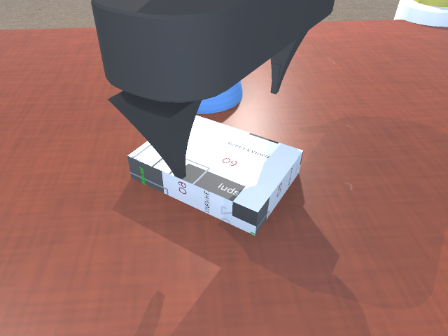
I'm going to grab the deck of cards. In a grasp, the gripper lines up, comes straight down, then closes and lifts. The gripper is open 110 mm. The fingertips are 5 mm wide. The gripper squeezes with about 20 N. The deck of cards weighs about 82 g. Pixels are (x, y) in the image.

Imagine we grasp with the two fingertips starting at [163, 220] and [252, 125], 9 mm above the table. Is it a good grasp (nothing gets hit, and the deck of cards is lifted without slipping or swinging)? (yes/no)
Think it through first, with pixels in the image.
Way in: clear.
The fingers overlap it by 9 mm from their tips.
Width at the pads: 63 mm
Once gripped, the pads press on it head-on.
Weight: about 82 g
Center of mass: [215, 164], 2 mm horizontally from the middle of where it's gripped
The pads can hold that.
Answer: yes
